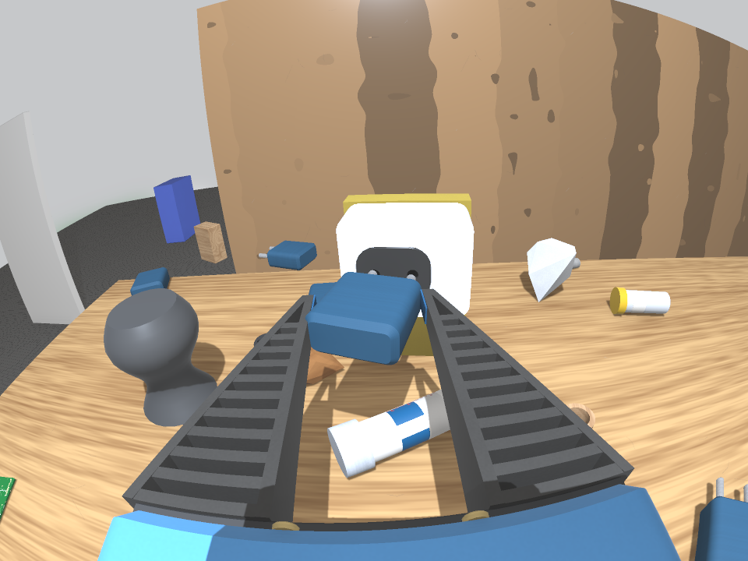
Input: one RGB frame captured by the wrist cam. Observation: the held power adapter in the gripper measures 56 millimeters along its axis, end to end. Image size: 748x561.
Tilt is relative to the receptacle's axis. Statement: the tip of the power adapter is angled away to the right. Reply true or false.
true
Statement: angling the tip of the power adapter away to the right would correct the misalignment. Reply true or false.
false
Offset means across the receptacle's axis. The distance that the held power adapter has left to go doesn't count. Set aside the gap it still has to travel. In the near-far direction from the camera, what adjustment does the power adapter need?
Move it farther from the camera.
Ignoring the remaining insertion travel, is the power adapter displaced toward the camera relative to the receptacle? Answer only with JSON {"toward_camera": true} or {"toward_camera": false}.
{"toward_camera": true}
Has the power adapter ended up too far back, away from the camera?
No
